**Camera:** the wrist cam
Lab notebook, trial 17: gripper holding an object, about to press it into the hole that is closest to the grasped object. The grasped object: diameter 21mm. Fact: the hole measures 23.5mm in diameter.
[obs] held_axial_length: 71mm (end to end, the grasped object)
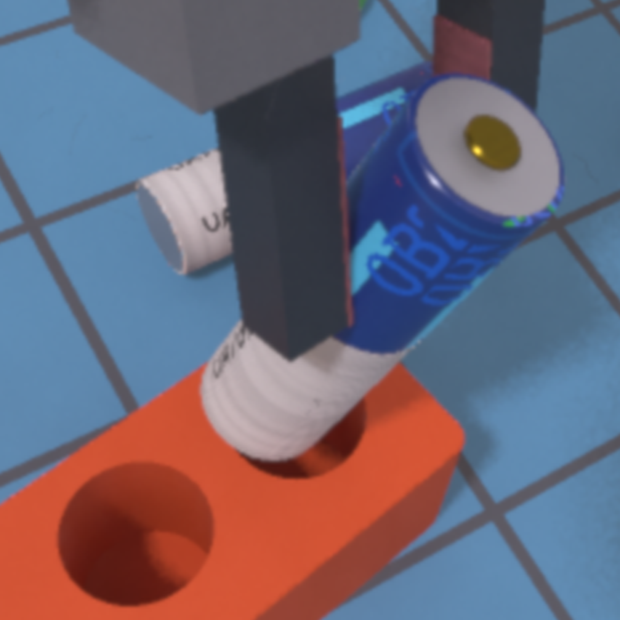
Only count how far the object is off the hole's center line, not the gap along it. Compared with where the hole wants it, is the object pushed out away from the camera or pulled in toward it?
Pulled in
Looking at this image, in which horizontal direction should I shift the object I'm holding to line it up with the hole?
To the right.
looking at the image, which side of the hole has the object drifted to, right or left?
left
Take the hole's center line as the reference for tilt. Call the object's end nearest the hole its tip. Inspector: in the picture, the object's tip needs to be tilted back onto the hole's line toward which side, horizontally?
Right
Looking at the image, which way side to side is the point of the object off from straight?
Left
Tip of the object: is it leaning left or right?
Left.
